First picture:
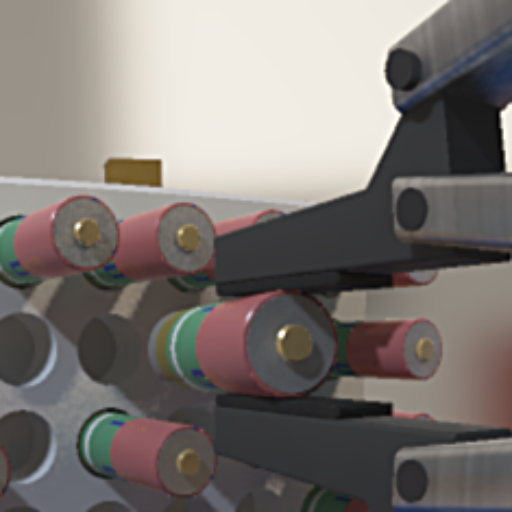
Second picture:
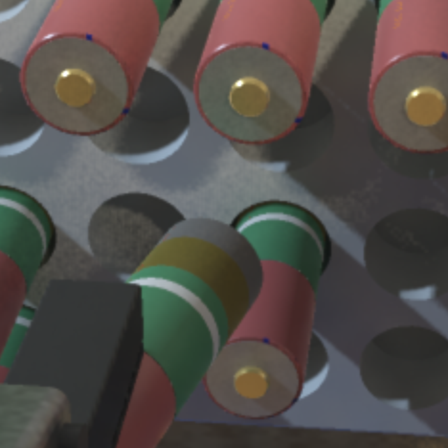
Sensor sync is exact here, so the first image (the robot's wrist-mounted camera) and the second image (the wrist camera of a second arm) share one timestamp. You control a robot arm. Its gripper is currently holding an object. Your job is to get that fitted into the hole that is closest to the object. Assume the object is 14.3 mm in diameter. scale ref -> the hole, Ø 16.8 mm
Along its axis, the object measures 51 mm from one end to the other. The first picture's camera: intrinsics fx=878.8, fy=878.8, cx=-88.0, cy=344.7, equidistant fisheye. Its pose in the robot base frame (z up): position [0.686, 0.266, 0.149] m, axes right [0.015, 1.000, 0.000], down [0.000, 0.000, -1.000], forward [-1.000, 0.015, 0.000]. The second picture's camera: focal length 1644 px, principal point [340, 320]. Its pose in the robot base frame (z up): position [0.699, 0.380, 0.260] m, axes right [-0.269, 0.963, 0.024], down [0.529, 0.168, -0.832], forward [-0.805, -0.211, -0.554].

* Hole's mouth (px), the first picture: [110, 349]
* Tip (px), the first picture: [184, 349]
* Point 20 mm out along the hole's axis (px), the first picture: [150, 349]
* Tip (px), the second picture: [211, 265]
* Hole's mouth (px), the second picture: [278, 122]
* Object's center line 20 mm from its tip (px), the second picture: [150, 346]
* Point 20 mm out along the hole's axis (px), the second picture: [264, 187]
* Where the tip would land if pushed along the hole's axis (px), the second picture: [249, 119]
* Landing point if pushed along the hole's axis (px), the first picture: [93, 348]
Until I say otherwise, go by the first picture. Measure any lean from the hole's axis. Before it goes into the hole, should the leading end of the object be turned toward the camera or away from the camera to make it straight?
toward
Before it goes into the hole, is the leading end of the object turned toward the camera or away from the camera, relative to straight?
away
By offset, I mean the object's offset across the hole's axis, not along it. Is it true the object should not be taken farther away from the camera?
No
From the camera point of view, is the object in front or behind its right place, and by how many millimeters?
In front, 4.4 mm
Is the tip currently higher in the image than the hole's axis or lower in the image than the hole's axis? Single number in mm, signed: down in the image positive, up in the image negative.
-0.1
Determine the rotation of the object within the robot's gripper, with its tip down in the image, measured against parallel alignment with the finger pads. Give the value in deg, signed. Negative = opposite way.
+1
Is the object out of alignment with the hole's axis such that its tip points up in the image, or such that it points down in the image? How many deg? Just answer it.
Down, 1 deg
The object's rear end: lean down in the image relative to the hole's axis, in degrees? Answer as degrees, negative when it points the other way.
-1
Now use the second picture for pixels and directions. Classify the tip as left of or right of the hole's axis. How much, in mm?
Left, 4.4 mm
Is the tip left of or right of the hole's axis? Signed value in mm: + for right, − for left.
-4.4
